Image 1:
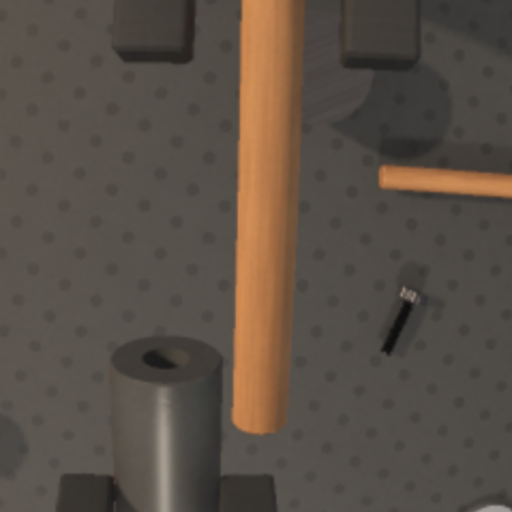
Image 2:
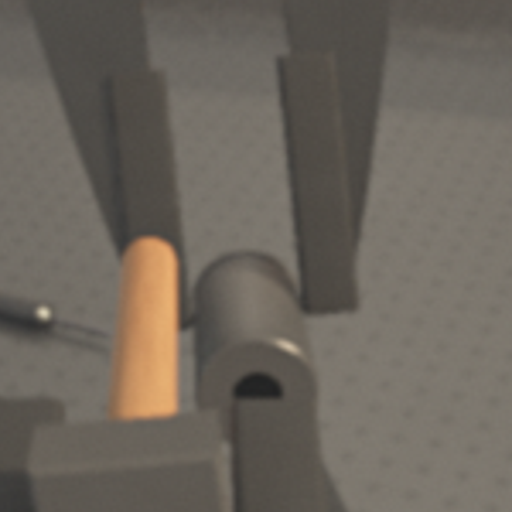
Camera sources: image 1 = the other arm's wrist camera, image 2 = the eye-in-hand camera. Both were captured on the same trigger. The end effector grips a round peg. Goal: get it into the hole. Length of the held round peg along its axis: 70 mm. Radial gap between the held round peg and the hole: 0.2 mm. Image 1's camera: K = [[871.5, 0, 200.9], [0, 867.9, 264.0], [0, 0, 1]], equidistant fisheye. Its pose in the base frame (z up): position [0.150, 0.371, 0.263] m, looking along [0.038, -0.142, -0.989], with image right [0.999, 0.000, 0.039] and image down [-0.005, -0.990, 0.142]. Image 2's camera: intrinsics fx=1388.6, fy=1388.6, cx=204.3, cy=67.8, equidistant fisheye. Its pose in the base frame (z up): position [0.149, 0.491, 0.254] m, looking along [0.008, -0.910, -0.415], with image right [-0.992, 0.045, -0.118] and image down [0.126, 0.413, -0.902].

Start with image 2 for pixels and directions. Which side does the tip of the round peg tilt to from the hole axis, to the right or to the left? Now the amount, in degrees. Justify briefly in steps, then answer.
Tip at (149, 262)
50 mm back along its center line: (140, 438)
If it were straight, that would be at (140, 438)
The difference has a component of 0.0 px to the right
At about 10.06 px/mm, that's 0.0 / 10.06 = 0.0 mm
Its rear end leans asin(0.0 / 50) = 0° that way
=> 0 degrees
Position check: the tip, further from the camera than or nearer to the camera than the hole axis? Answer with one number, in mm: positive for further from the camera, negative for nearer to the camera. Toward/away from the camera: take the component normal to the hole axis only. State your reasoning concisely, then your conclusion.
Image 2: tip at (149, 262), hole at (257, 395)
Image 1: tip at (259, 422), hole at (165, 358)
Let g be the gap along the axis, d the offset away from image 2's camera, and s the offset to the right in image 2
s ≈ -13.8 mm
In image 2 it looks -19.3 mm out along the axis: 0.44 g + 0.89 d + 0.07 s = -19.3
In image 1 it looks -8.5 mm out along the axis: 0.9 g + 0.44 d + 0.04 s = -8.5
Solving: g = 1.6 mm, d = -21.4 mm
=> -21.4
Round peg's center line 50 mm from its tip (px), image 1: (272, 26)
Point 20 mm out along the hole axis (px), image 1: (165, 233)
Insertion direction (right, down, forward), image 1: [-0.01, 0.94, 0.34]
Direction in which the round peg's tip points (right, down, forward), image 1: [-0.01, 0.94, 0.34]
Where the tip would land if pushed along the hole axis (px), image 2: (149, 258)
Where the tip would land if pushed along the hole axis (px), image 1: (259, 432)
